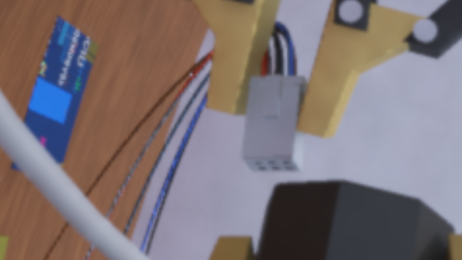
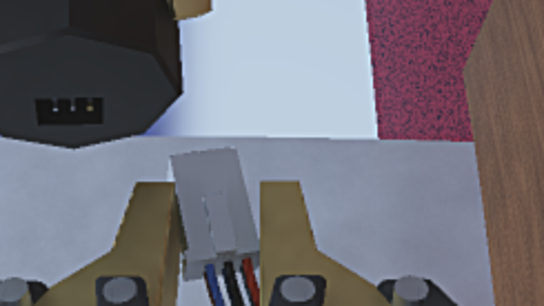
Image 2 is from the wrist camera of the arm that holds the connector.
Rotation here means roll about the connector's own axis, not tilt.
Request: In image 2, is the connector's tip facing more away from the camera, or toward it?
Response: away
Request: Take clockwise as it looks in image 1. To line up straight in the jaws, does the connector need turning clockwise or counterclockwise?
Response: clockwise
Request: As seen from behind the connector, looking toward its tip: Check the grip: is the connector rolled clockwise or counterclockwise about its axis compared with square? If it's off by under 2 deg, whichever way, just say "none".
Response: clockwise
